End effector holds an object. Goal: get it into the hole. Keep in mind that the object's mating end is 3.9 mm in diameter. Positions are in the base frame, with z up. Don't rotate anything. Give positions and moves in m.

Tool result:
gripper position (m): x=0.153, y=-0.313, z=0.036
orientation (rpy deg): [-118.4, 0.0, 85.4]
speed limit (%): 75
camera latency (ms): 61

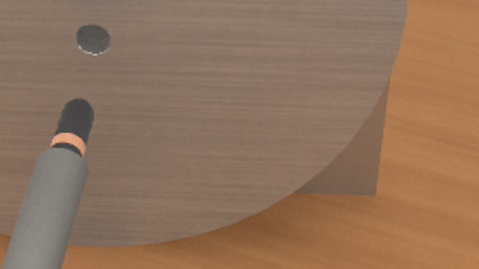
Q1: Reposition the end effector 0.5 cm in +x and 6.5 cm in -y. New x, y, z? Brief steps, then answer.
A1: Now at x=0.153, y=-0.313, z=0.036
Move by x=0.005, y=-0.065, z=0.000
x: 0.153 + 0.005 = 0.158
y: -0.313 - 0.065 = -0.378
z: 0.036 + 0.000 = 0.036
=> x=0.158, y=-0.378, z=0.036
